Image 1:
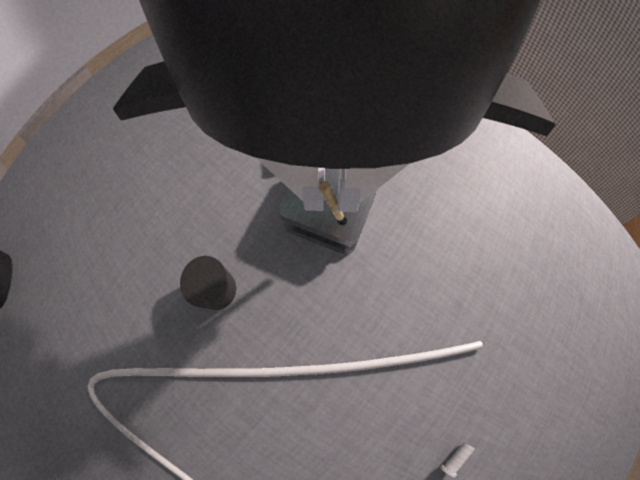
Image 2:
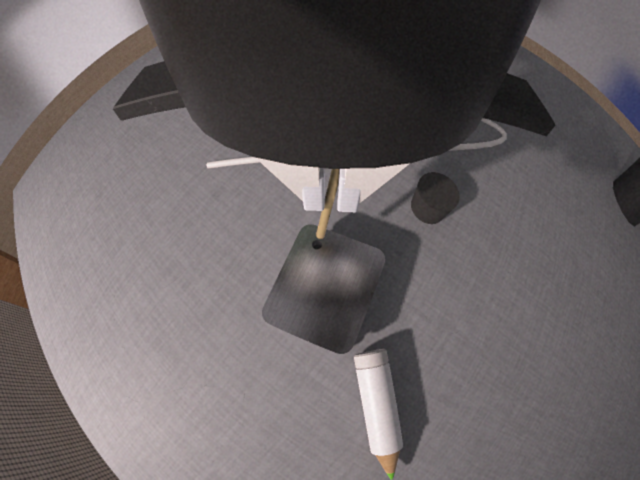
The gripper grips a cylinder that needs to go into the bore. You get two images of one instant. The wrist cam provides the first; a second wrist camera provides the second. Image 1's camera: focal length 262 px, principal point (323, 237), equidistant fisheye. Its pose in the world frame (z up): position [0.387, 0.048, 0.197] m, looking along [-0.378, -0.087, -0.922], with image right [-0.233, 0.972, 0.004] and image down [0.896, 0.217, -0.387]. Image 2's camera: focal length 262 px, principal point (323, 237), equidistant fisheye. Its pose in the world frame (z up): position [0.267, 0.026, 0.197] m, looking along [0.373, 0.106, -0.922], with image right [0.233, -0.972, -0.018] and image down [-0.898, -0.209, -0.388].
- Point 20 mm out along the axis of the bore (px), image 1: (344, 203)
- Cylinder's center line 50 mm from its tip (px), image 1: (324, 186)
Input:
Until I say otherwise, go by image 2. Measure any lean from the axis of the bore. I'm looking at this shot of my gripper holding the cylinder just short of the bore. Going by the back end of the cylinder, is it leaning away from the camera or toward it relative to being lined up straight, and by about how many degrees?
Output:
Away from the camera, 13°
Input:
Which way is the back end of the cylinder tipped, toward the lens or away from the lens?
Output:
Away from the lens
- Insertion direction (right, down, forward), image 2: [0.02, 0.39, 0.92]
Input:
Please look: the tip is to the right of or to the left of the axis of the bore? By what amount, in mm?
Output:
Right, 2.2 mm
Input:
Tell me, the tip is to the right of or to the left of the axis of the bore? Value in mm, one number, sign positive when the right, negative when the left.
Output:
2.2
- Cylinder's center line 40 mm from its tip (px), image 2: (334, 179)
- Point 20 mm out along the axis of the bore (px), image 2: (315, 230)
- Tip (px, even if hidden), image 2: (320, 236)
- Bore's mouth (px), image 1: (342, 220)
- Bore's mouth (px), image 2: (316, 244)
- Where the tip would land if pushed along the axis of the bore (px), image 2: (320, 242)
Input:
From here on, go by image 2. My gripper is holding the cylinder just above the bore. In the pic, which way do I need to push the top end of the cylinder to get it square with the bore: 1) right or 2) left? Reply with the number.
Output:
2
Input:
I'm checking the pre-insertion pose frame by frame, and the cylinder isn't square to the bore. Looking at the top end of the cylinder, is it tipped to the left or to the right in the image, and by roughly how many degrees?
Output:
To the right, about 11°
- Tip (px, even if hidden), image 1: (339, 216)
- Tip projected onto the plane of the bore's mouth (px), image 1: (338, 223)
